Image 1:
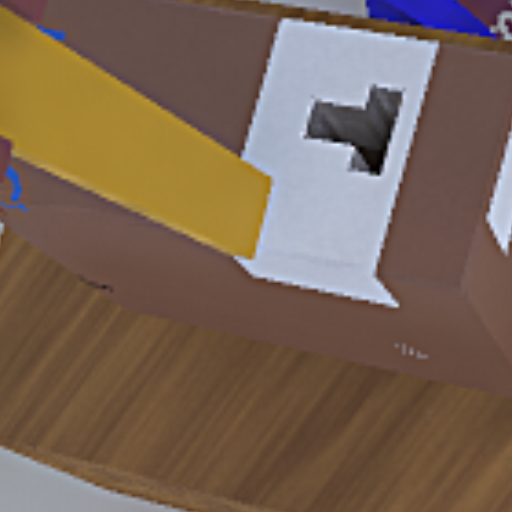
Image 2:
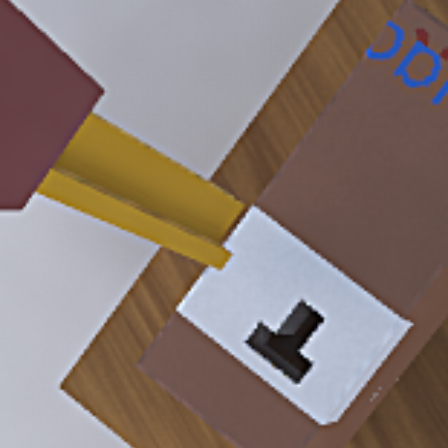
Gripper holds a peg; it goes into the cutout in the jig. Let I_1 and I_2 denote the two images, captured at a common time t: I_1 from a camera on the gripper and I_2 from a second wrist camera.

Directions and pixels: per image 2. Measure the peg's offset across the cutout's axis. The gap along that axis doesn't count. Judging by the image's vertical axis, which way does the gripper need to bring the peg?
Down
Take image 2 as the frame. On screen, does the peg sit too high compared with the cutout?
Yes
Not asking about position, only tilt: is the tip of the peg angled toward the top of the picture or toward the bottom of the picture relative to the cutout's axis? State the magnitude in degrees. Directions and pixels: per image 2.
4 degrees down
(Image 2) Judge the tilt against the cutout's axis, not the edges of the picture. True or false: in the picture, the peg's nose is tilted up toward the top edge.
False
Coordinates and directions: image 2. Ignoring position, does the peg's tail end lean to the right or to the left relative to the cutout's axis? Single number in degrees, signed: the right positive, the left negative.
-6
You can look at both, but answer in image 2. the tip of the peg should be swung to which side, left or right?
left
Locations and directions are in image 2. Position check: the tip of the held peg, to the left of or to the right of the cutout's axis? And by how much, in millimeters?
7 mm left
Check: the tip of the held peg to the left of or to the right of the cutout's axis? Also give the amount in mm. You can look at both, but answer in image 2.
7 mm left
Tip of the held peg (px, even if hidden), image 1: [226, 212]
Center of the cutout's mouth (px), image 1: [349, 125]
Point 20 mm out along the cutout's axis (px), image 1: [301, 51]
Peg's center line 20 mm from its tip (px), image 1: [153, 173]
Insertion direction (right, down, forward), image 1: [0.33, 0.14, 0.93]
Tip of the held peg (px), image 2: [217, 225]
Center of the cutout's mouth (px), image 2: [291, 336]
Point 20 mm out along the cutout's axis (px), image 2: [261, 333]
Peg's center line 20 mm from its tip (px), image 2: [158, 195]
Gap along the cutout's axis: 11 mm
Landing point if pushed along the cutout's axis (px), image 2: [236, 233]
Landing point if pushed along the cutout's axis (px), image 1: [257, 243]
